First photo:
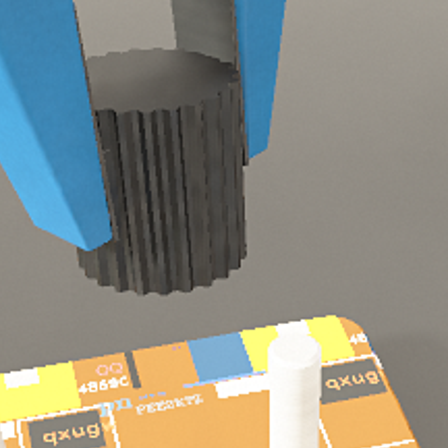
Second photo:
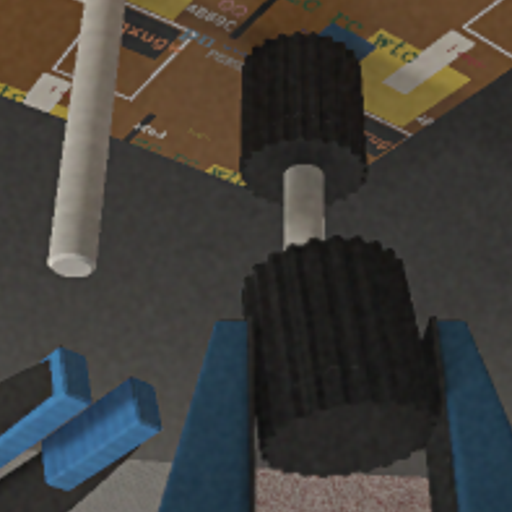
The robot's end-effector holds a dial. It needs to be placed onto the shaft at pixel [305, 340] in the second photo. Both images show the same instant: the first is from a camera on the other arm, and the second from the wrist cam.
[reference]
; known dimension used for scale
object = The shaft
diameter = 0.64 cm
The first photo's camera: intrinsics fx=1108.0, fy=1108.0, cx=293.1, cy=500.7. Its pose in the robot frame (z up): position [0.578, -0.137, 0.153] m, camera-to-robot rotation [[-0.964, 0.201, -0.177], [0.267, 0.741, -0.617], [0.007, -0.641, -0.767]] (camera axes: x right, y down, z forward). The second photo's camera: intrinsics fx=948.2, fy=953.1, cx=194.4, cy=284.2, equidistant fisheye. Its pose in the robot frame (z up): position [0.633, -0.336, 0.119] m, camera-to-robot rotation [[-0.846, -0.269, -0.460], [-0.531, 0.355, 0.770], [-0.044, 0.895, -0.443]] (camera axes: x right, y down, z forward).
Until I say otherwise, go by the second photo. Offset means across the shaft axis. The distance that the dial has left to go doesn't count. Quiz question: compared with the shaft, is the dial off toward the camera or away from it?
Toward it
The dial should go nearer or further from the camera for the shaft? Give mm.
Further, 22.5 mm.
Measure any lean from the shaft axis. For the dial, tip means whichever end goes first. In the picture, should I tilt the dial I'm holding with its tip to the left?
No
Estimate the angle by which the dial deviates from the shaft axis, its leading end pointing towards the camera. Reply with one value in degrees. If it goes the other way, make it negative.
-6.8
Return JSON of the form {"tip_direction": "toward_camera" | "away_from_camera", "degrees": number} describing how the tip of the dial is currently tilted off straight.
{"tip_direction": "away_from_camera", "degrees": 6.8}
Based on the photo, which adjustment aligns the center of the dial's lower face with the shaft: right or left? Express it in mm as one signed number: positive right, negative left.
-2.6
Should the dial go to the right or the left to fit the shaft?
It should go to the left.
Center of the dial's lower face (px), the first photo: (163, 253)
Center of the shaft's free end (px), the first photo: (295, 347)
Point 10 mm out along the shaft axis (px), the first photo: (295, 281)
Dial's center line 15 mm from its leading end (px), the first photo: (151, 138)
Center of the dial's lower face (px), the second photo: (323, 285)
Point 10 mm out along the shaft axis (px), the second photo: (305, 403)
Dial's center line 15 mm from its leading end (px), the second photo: (341, 388)
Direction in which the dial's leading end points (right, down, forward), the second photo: [-0.07, -0.83, 0.56]
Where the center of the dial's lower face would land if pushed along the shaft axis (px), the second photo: (323, 271)
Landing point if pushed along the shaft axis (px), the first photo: (164, 266)
